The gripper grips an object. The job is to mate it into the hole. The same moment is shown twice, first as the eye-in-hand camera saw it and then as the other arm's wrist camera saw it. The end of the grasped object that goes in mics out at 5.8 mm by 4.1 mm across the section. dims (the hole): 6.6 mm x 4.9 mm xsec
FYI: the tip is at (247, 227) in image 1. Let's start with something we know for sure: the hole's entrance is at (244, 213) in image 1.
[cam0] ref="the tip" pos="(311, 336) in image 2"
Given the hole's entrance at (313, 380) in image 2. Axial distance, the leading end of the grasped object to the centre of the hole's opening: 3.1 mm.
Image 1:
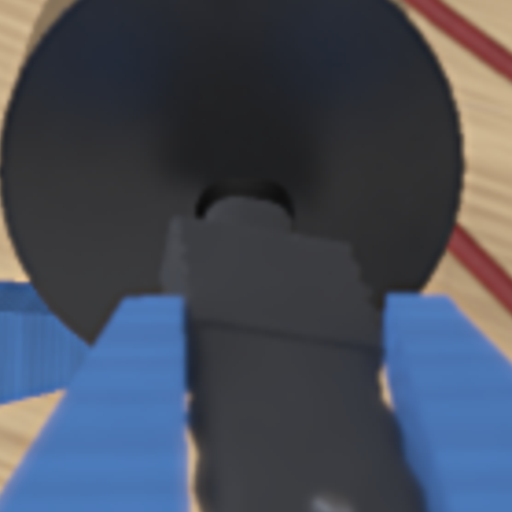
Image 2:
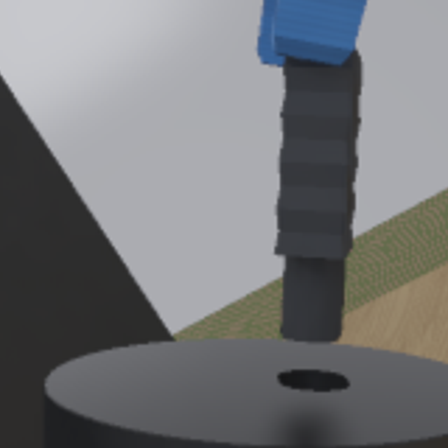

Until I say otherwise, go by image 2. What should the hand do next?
Twist the object 11° counterclockwise, as seen from its rear end. Then slide it straight in.
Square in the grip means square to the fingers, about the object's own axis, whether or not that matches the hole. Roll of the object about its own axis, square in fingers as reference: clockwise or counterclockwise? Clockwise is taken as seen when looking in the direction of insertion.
clockwise
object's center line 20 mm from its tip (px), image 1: (283, 378)
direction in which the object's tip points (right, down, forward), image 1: [-0.05, -0.22, 0.97]
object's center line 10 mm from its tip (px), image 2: (319, 189)
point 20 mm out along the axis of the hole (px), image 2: (324, 83)
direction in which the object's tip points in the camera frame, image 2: [-0.04, 0.99, 0.12]
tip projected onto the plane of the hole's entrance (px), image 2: (309, 379)
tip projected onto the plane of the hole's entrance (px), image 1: (245, 210)
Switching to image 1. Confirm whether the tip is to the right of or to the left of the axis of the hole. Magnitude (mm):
0 mm
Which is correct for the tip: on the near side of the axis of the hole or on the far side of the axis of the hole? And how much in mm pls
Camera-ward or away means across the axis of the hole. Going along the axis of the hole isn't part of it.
0 mm
